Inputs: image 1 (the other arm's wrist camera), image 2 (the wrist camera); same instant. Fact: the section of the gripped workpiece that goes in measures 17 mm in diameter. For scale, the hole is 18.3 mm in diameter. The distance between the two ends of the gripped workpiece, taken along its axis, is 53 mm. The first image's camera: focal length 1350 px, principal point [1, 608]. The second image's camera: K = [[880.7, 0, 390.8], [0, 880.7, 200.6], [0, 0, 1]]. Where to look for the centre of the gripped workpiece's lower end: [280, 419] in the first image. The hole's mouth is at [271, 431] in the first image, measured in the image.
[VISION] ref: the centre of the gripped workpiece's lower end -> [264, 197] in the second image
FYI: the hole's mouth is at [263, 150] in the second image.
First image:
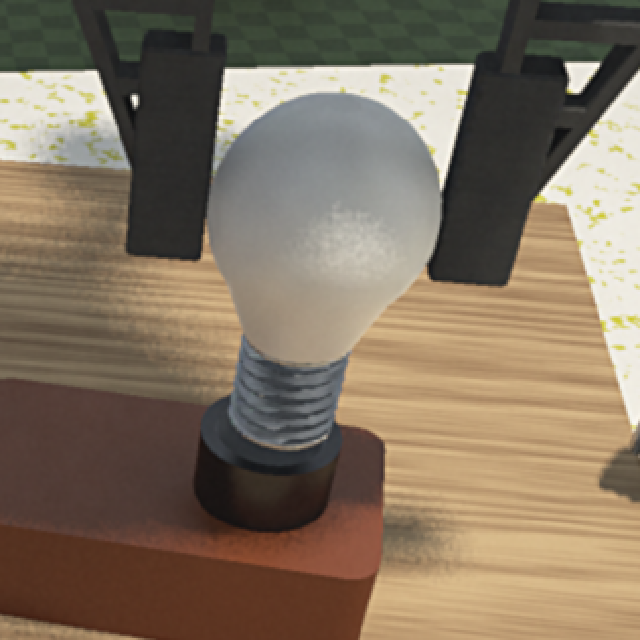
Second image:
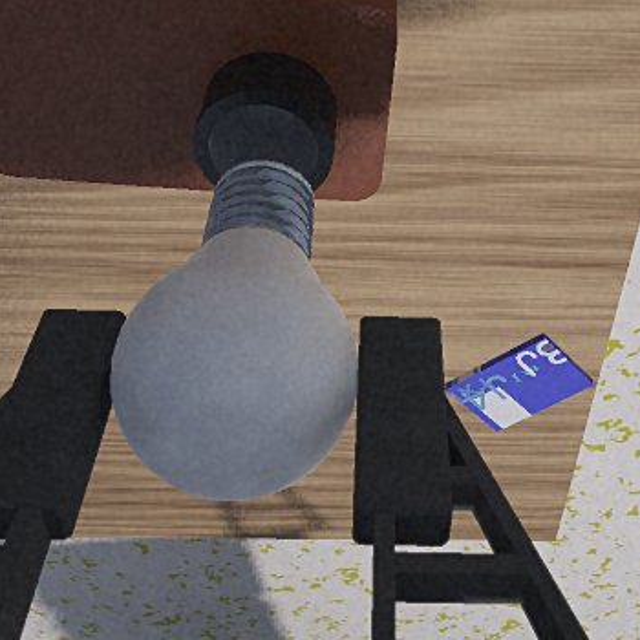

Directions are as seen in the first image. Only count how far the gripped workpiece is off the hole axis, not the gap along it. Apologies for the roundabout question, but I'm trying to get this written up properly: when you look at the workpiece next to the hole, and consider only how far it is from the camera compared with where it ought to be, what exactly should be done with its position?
Move it farther from the camera

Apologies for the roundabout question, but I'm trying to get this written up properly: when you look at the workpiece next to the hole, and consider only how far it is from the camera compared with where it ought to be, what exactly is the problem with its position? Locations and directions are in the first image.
It's too close to the camera

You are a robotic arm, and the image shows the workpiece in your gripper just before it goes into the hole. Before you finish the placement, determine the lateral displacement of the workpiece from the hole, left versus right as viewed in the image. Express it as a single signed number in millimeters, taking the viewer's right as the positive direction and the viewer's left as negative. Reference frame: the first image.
+1.1 mm

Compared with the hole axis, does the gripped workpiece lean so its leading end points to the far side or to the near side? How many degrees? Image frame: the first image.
Far side, 1°
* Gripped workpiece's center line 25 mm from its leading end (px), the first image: [307, 285]
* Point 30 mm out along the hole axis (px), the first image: [301, 273]
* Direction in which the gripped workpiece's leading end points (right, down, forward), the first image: [-0.01, 0.70, 0.72]
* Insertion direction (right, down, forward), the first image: [-0.01, 0.71, 0.71]
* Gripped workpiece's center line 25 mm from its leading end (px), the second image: [247, 308]
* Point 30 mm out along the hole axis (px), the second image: [240, 275]
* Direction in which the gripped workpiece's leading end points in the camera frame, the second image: [-0.01, -0.64, 0.77]
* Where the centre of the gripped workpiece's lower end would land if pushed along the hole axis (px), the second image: [268, 174]
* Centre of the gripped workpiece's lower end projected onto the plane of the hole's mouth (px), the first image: [274, 449]
